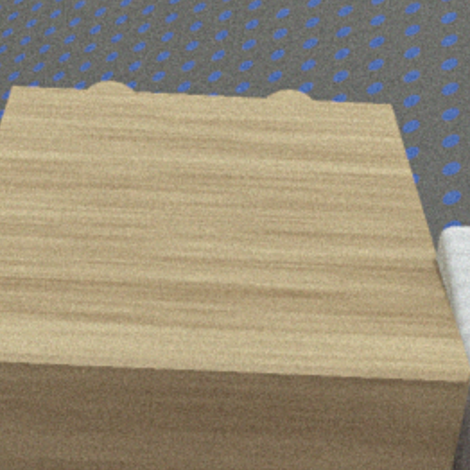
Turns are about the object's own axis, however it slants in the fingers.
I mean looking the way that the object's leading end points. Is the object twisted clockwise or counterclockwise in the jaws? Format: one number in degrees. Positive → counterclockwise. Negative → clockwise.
-3
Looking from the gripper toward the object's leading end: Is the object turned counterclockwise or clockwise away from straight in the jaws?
clockwise
